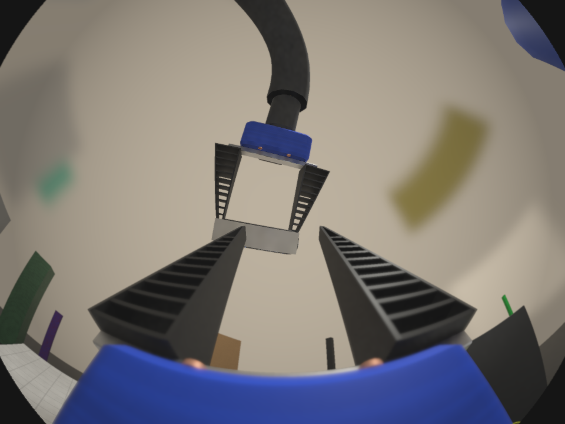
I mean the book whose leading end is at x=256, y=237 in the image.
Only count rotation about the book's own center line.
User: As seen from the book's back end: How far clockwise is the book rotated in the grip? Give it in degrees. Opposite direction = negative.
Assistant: +2
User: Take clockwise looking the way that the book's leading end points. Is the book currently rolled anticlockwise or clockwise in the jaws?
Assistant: clockwise
